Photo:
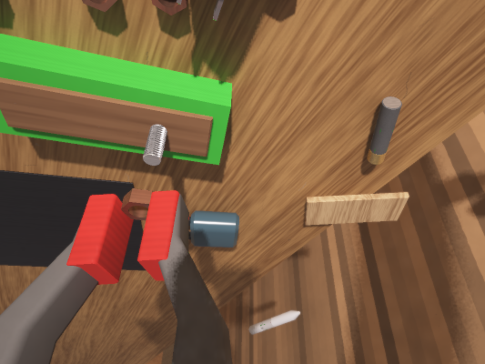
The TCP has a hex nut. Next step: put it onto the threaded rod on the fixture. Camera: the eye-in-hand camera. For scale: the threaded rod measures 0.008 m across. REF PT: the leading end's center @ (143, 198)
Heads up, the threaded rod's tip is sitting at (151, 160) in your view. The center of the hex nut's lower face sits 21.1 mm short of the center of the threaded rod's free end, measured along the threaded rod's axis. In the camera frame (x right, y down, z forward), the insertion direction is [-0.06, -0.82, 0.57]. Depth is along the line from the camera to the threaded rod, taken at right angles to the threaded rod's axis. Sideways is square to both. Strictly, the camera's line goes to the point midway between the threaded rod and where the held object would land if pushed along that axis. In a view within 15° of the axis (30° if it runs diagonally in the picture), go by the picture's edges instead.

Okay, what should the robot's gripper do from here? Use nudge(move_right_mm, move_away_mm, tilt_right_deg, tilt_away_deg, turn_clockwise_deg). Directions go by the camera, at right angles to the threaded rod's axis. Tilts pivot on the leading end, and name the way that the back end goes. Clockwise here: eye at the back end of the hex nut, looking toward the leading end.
nudge(-0.1, -0.1, 0, 0, 0)
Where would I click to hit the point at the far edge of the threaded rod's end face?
(150, 165)
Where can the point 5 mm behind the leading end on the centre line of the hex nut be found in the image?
(141, 208)
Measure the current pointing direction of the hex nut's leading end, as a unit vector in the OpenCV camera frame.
[-0.06, -0.82, 0.57]
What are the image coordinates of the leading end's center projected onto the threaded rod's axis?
(143, 198)
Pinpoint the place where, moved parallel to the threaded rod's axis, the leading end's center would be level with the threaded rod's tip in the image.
(152, 160)
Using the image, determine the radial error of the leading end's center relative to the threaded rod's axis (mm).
0.1
